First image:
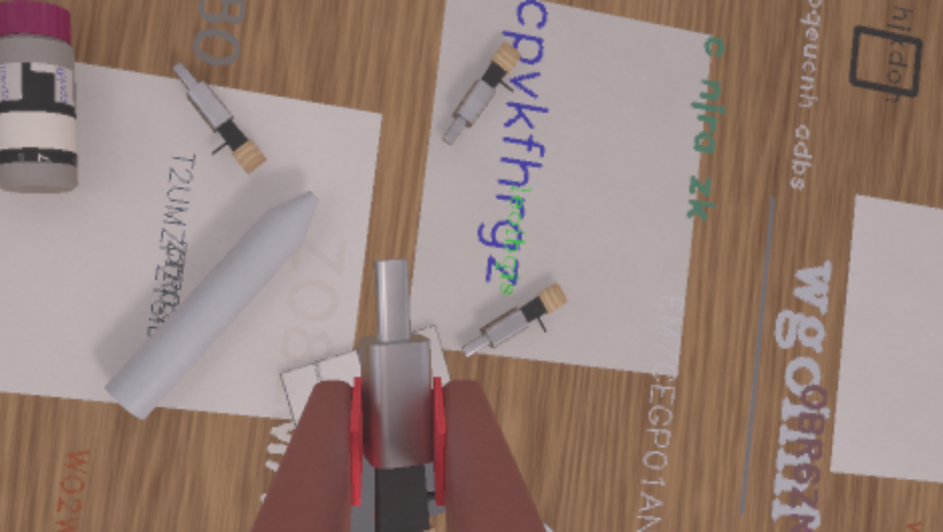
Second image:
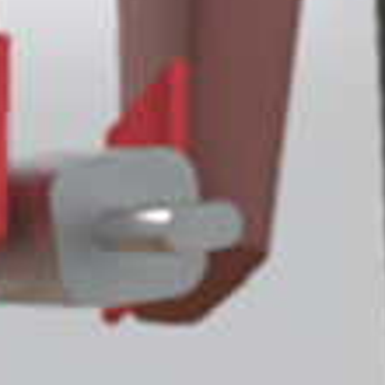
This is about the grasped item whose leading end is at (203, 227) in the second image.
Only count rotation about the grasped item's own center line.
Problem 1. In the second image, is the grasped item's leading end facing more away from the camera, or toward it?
toward
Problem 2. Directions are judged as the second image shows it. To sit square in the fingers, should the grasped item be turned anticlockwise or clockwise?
clockwise
